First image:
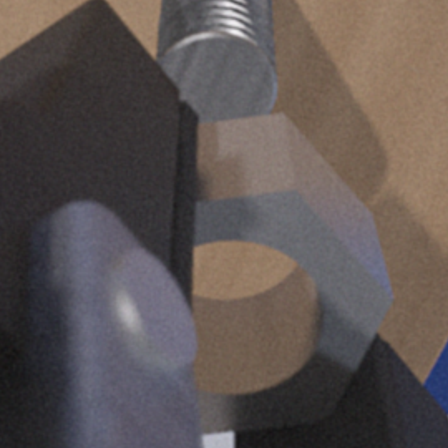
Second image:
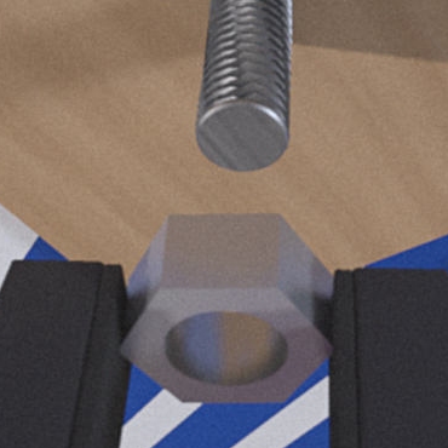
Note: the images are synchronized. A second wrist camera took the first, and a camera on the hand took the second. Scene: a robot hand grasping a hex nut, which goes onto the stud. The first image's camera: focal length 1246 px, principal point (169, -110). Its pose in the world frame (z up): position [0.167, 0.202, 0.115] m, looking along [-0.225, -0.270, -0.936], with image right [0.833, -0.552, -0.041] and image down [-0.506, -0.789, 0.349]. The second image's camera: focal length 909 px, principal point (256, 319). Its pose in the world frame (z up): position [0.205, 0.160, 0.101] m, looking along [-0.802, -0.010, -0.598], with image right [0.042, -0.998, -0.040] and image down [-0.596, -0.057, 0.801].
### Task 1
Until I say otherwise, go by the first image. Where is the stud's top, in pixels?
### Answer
(215, 89)
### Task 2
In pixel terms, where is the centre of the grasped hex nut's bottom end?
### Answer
(225, 230)
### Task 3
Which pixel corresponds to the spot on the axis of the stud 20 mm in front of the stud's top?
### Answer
(213, 248)
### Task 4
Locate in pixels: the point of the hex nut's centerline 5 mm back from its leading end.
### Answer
(228, 280)
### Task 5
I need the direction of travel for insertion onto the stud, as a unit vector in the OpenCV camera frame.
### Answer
[0.04, -0.35, 0.94]
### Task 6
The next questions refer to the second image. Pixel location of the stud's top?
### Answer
(241, 140)
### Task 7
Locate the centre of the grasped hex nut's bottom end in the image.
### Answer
(230, 274)
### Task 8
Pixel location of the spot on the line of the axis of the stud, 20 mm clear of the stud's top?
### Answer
(230, 291)
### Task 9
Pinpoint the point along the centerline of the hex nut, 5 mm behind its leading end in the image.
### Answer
(227, 318)
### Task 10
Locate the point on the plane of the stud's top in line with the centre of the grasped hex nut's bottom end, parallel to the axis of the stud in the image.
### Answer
(241, 132)
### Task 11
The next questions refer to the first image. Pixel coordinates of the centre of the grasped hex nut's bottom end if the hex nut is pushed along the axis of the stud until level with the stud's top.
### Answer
(225, 82)
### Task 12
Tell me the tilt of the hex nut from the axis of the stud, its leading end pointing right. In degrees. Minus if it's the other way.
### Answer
-2
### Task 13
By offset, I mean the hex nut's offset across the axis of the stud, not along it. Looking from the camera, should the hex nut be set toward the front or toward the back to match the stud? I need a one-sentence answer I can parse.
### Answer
It should be set toward the back.
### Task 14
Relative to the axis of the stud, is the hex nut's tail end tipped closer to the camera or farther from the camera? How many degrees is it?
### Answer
Closer, 1°
